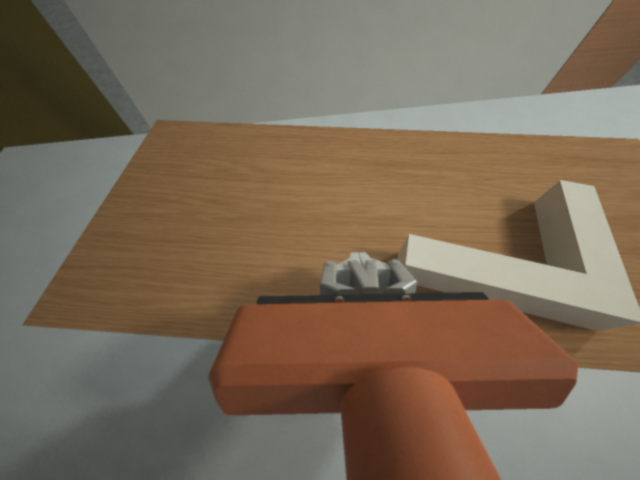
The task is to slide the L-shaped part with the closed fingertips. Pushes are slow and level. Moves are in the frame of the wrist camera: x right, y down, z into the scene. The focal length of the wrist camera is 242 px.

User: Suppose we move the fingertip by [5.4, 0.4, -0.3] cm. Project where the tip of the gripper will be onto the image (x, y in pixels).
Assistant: [434, 272]

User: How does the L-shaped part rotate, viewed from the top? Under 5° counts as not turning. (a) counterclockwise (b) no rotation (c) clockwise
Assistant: b

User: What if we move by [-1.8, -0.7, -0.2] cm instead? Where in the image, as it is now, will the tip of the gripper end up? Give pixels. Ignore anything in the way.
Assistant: [332, 256]

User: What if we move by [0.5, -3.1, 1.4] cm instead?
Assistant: [361, 223]
